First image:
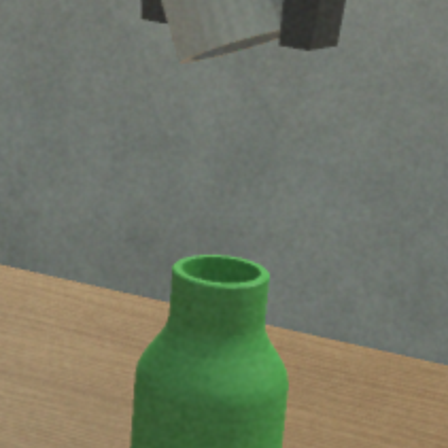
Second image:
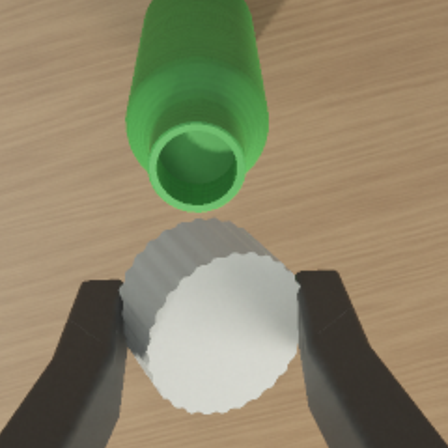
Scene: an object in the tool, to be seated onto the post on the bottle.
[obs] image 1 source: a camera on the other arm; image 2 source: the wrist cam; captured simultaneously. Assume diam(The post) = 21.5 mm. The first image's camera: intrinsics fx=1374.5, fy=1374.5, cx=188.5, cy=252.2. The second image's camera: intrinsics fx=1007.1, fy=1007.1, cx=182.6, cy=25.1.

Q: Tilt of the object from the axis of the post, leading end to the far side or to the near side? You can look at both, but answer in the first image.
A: Near side
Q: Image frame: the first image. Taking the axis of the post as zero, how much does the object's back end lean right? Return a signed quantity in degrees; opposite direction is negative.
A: -21
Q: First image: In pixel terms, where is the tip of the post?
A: (221, 269)
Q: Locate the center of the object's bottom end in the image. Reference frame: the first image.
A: (242, 44)
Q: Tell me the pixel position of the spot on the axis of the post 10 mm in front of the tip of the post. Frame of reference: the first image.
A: (224, 226)
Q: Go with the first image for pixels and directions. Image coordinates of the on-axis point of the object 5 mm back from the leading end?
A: (236, 21)
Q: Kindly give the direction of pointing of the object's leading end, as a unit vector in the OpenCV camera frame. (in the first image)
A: [0.27, 0.96, 0.05]
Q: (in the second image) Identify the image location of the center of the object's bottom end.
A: (193, 294)
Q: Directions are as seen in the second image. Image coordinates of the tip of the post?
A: (196, 168)
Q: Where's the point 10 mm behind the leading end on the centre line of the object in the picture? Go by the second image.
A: (219, 323)
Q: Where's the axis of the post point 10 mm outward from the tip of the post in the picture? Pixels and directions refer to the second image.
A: (196, 188)
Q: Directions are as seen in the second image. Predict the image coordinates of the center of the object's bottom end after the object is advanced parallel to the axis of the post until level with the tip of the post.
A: (195, 170)
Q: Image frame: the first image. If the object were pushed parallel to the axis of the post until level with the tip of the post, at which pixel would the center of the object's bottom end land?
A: (223, 269)
